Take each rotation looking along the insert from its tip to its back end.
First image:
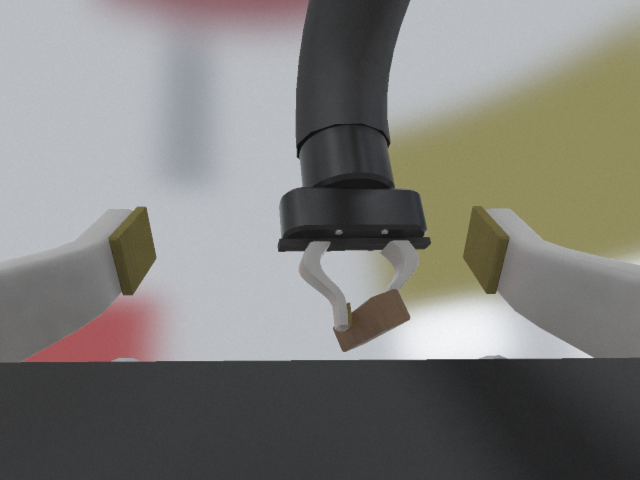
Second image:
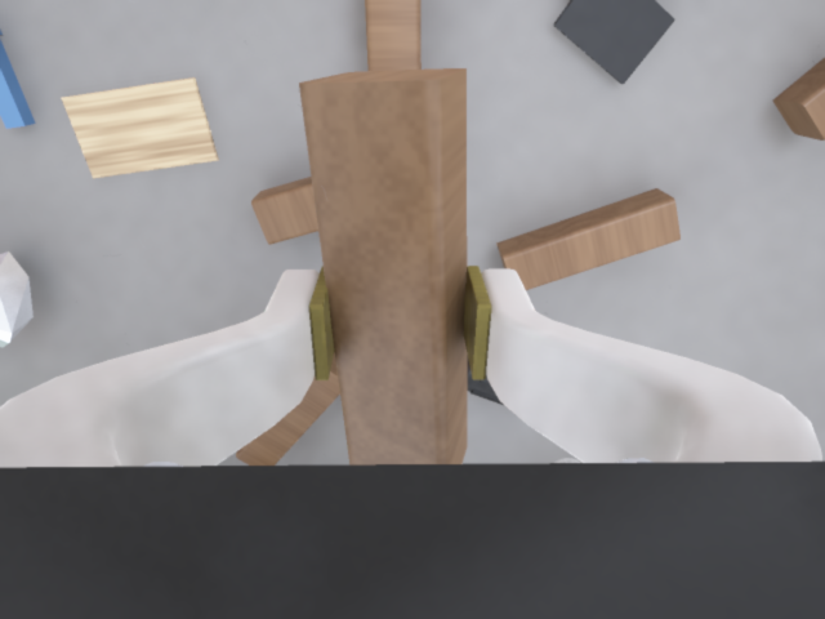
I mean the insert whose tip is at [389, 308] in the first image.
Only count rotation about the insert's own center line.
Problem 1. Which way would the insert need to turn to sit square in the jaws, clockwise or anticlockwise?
clockwise
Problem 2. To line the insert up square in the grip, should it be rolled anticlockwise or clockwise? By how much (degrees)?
18 degrees clockwise
